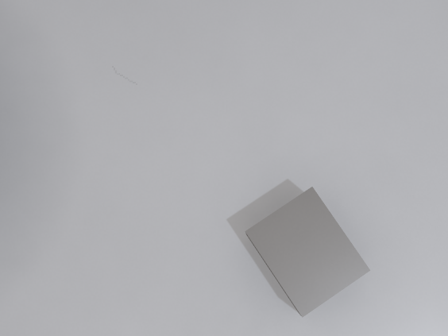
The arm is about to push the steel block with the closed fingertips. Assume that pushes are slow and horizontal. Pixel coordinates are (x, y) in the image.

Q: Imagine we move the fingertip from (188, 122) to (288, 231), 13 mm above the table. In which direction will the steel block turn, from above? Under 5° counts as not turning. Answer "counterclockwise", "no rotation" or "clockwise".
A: no rotation
